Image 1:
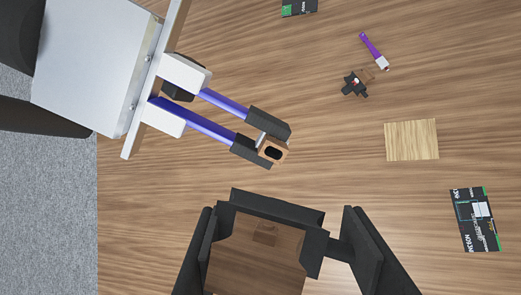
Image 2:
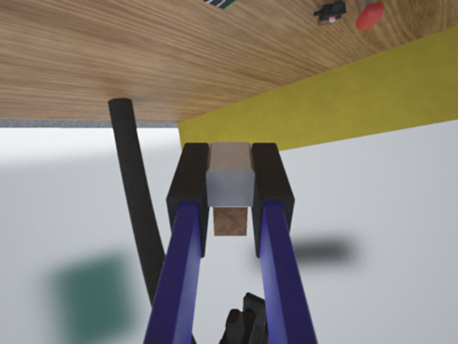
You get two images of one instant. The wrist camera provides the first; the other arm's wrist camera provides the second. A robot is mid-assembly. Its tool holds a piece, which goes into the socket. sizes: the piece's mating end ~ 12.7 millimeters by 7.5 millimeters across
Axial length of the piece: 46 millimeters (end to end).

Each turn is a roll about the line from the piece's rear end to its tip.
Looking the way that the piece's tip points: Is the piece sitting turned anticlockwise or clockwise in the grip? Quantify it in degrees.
Clockwise, 12°
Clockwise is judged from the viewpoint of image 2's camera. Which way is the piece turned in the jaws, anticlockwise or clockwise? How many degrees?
Anticlockwise, 12°
